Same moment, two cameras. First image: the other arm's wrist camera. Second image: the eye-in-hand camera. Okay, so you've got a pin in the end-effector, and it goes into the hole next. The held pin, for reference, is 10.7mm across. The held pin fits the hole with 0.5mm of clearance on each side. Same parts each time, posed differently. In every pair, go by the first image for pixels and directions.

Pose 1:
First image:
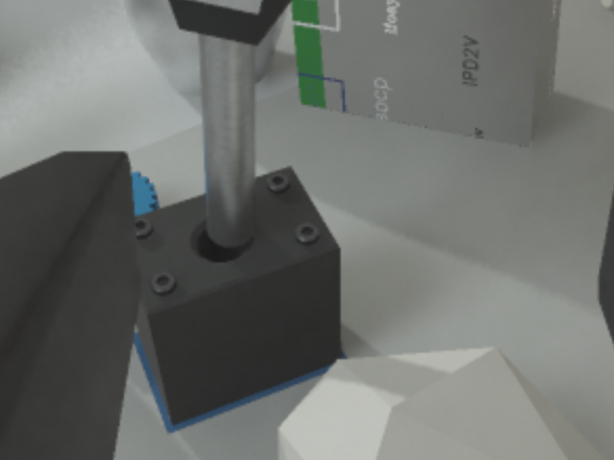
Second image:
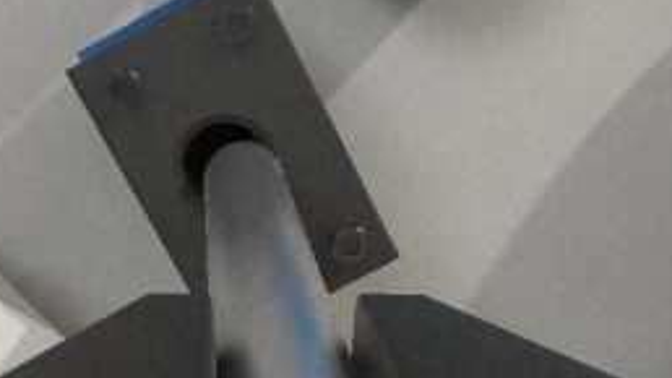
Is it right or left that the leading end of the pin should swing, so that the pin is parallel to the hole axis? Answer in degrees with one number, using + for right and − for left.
+4

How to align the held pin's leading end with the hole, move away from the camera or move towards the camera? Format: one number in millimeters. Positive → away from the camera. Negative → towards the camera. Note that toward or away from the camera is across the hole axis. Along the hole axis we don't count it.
-2
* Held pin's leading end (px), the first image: (231, 228)

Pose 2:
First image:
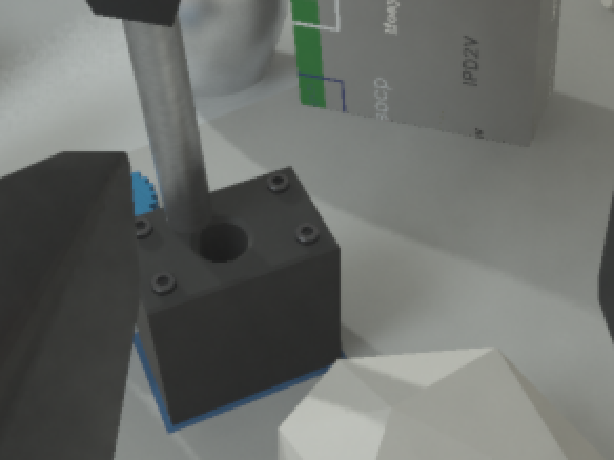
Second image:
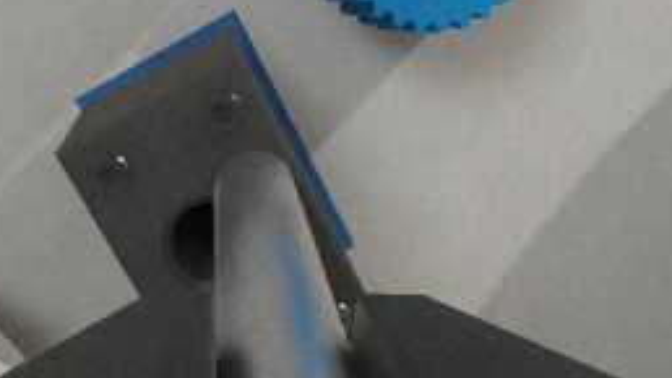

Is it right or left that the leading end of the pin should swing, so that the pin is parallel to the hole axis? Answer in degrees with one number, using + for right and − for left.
-1

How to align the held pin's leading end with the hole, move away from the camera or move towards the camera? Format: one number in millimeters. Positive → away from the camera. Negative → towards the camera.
-8
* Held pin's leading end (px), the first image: (189, 215)

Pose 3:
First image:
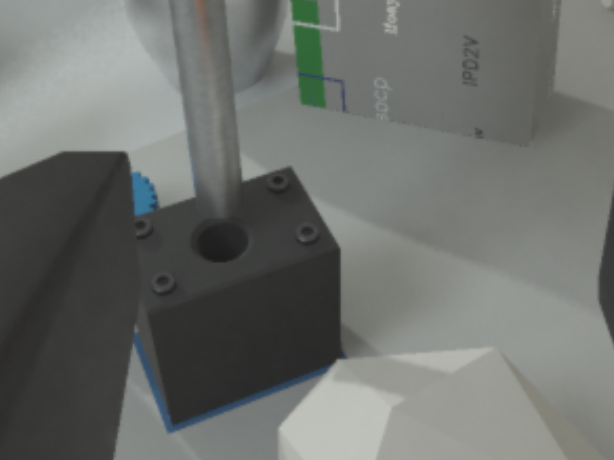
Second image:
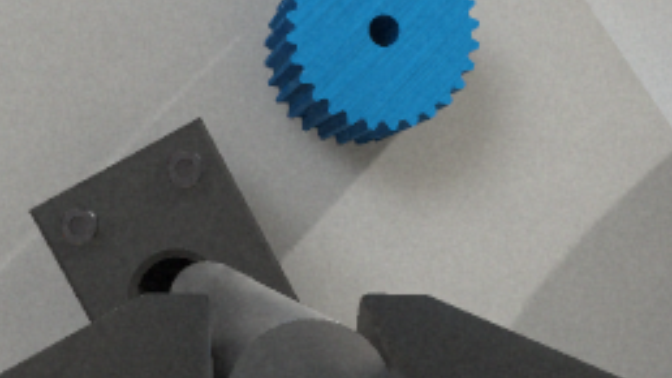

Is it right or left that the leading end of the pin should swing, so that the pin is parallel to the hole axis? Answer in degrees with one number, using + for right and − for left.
+1

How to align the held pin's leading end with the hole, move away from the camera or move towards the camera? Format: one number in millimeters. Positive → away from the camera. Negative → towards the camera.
-4
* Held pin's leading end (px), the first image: (220, 202)

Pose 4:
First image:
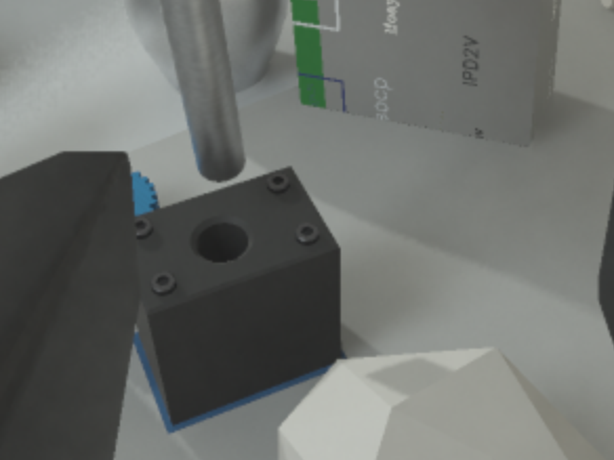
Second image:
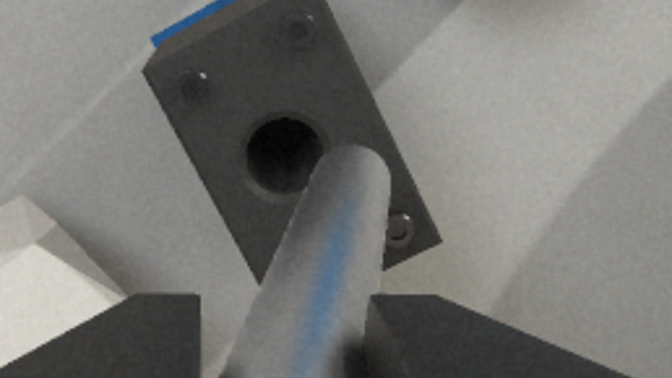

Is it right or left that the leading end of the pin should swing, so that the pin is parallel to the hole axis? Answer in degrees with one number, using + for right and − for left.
-2

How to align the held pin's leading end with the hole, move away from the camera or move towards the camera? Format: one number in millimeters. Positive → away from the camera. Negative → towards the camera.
-8
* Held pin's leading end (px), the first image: (221, 162)

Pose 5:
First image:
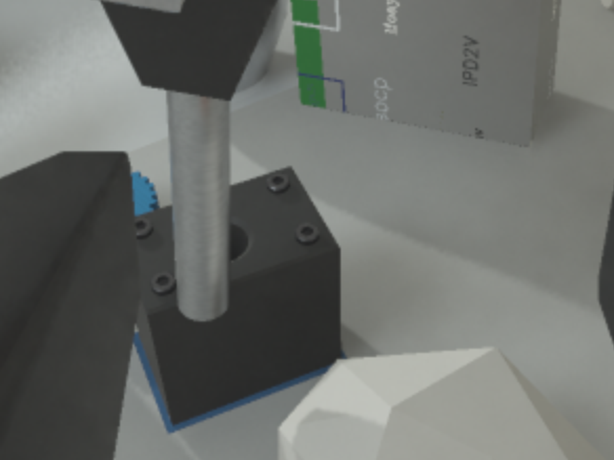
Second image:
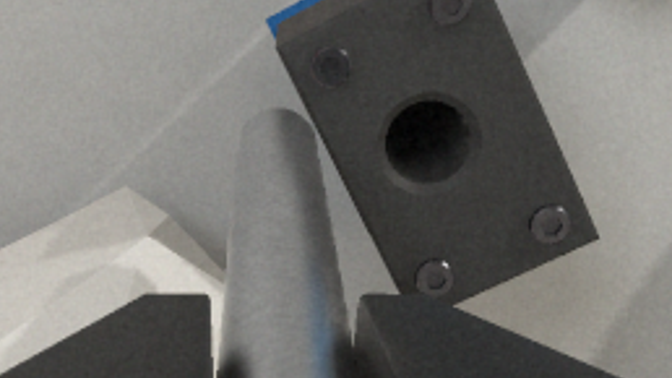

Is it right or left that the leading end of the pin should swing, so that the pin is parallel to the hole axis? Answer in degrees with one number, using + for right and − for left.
+5

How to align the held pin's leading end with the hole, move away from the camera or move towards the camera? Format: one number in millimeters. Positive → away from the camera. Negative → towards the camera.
+20
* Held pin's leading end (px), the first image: (203, 299)

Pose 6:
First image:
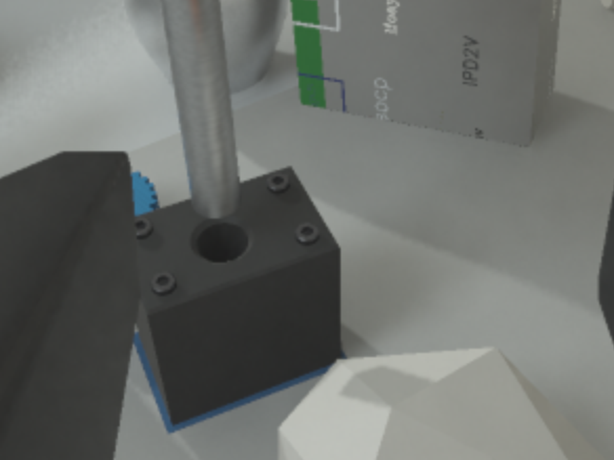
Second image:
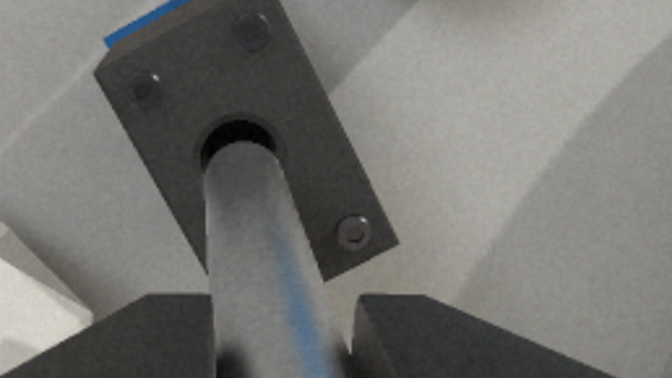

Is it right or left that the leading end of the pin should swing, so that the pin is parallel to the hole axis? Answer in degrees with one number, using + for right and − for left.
0

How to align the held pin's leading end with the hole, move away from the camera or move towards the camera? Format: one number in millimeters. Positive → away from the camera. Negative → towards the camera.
0
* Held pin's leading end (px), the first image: (216, 199)
